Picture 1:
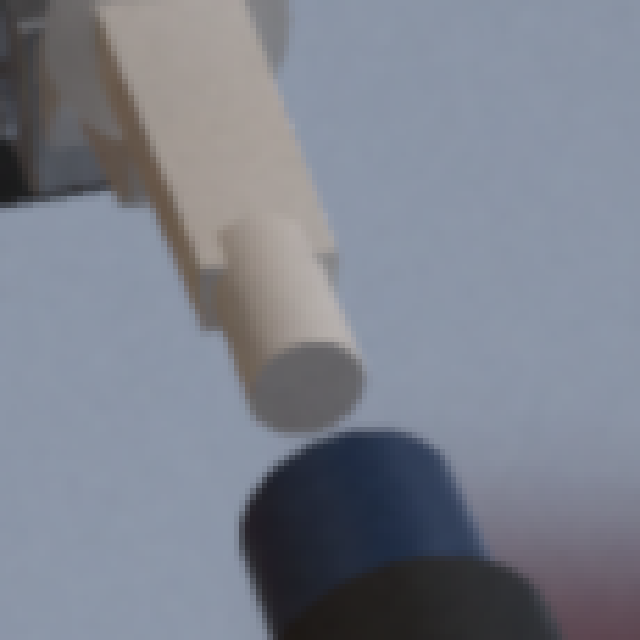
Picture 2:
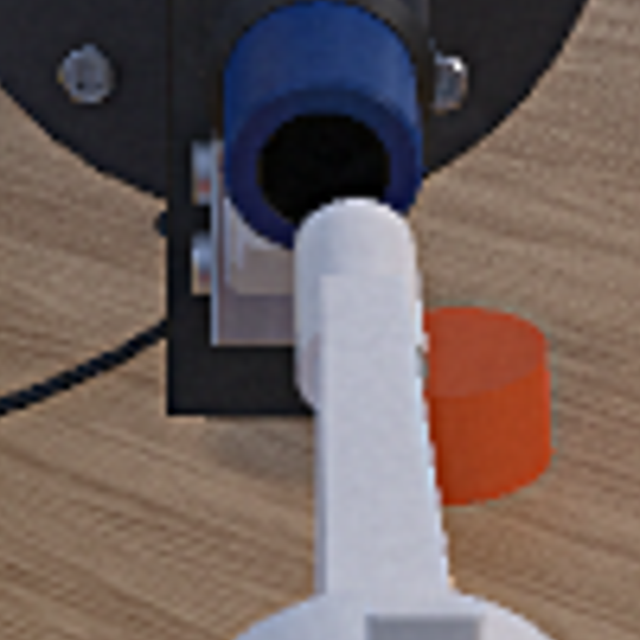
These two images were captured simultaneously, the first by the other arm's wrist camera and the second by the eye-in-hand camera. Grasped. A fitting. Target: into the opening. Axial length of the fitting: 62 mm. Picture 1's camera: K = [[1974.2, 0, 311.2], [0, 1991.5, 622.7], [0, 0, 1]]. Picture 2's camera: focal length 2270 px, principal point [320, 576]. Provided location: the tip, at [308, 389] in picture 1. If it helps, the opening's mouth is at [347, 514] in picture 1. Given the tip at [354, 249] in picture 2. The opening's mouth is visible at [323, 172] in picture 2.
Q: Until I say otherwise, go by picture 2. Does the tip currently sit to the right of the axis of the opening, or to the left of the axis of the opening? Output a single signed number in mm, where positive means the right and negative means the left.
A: 1.5
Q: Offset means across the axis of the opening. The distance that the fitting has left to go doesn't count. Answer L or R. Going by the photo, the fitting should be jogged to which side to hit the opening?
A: L
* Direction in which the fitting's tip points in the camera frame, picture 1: [0.24, 0.69, -0.68]
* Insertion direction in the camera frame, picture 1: [0.24, 0.69, -0.68]
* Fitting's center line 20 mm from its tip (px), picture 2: [368, 460]
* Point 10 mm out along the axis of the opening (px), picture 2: [327, 260]
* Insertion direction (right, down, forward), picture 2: [-0.02, -0.64, 0.77]
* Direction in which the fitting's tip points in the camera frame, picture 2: [-0.02, -0.64, 0.77]
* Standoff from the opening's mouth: 8.8 mm
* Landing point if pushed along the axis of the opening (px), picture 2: [348, 172]
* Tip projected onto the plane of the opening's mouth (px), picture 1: [348, 492]
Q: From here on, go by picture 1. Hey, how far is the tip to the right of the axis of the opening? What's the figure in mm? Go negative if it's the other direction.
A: 0.5
